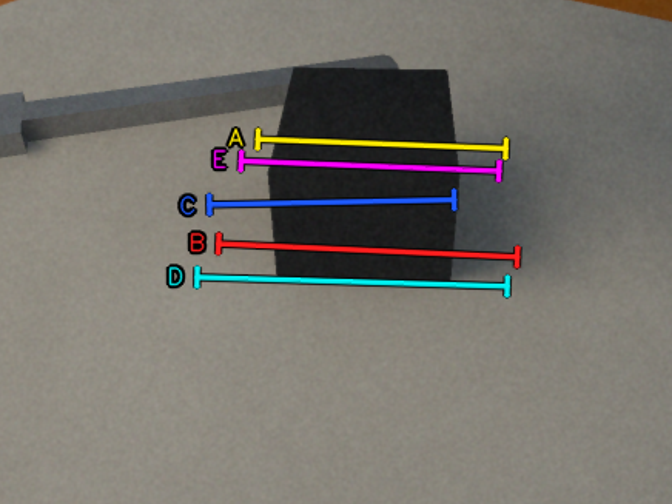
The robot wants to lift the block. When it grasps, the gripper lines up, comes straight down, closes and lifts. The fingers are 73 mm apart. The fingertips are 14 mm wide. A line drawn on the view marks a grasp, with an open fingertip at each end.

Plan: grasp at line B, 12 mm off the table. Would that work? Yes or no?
Yes
